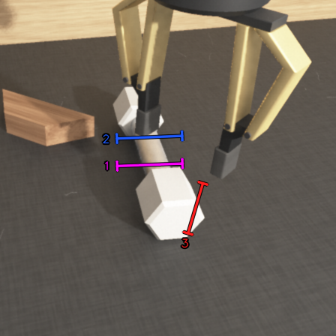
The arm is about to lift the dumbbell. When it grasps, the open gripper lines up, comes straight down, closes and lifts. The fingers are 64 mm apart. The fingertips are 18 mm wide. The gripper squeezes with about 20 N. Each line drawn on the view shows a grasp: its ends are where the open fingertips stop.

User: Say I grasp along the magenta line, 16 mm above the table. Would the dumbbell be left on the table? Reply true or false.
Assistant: false
